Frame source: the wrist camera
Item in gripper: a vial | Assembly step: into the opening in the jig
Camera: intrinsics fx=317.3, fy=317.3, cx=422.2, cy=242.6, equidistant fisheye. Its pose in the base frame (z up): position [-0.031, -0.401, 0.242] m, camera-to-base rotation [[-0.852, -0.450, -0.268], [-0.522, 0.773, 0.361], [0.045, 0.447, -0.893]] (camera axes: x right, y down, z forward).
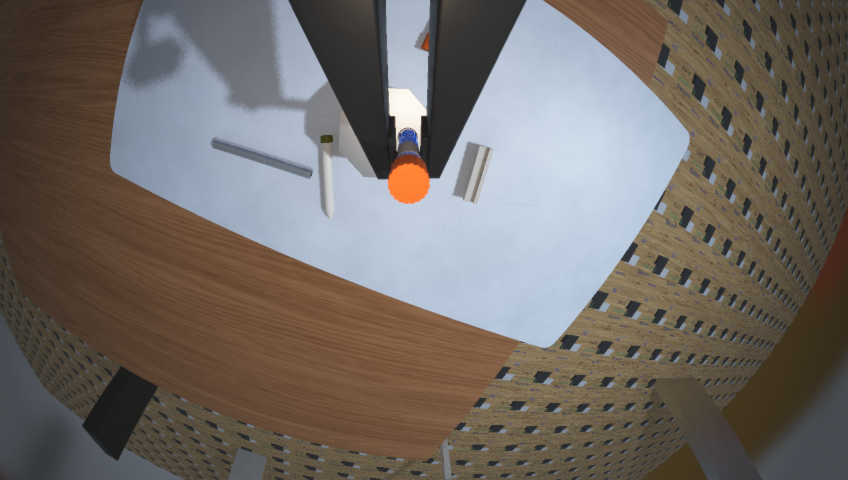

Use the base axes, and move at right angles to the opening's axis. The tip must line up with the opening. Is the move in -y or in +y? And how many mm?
+y, 5 mm
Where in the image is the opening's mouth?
(407, 137)
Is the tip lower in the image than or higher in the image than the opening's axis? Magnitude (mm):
higher, 6 mm
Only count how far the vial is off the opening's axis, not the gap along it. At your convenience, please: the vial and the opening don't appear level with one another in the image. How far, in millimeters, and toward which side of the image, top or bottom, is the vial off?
Toward the top, 6 mm
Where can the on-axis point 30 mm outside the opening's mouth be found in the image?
(407, 143)
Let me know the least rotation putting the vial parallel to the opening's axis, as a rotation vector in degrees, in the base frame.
[0, 0, 0]
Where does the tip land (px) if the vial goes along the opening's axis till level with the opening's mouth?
(408, 129)
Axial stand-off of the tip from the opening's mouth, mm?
Unclear from nearly end-on: roughly 23 to 46 mm. A look from the side would help.
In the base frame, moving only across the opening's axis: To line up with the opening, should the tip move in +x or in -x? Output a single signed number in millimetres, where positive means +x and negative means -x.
-3
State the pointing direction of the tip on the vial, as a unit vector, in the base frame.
[0.00, 0.00, -1.00]
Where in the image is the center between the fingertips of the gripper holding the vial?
(408, 167)
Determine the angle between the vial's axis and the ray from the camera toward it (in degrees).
7.4°
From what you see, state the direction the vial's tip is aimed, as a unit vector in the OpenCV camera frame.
[-0.04, -0.45, 0.89]
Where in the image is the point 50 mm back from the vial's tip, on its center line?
(408, 152)
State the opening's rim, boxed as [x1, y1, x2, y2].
[398, 128, 416, 145]
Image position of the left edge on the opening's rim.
(398, 137)
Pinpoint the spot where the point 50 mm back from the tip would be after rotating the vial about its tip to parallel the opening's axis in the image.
(408, 152)
